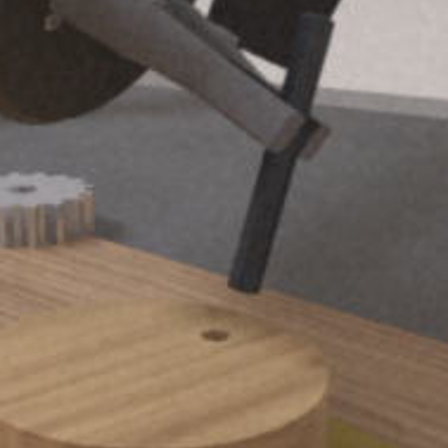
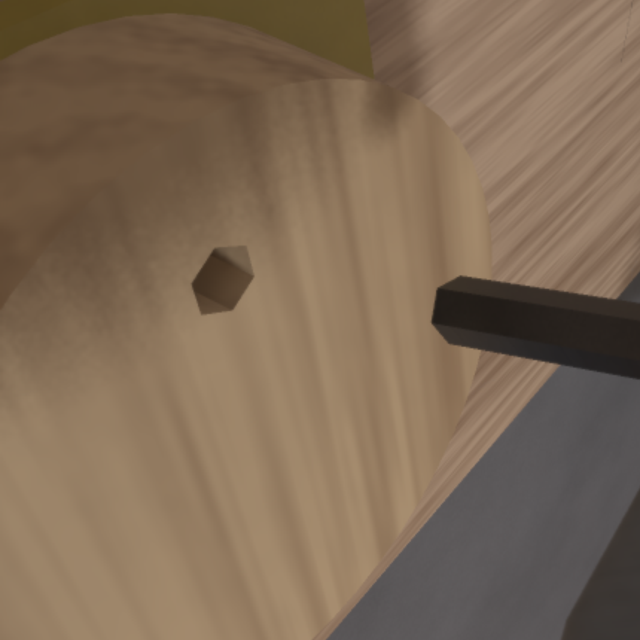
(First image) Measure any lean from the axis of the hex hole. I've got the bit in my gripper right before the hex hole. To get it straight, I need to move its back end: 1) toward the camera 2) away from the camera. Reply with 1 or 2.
1
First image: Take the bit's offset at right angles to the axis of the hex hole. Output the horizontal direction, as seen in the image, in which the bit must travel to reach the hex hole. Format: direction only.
left
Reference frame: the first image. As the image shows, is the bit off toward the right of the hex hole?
Yes
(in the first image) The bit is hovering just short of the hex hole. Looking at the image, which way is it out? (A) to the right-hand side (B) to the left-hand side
A
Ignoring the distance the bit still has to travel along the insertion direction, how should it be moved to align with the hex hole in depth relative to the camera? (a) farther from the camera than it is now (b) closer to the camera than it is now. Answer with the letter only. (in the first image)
a
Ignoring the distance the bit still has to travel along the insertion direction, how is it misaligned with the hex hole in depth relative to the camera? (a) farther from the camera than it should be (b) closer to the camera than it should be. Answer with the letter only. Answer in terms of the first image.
b
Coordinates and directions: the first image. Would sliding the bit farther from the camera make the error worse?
No
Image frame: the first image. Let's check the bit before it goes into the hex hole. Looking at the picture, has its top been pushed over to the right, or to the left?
Right
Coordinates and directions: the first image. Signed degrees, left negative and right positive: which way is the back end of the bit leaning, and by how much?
+13°
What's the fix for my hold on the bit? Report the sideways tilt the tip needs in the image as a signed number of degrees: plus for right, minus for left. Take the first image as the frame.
13°
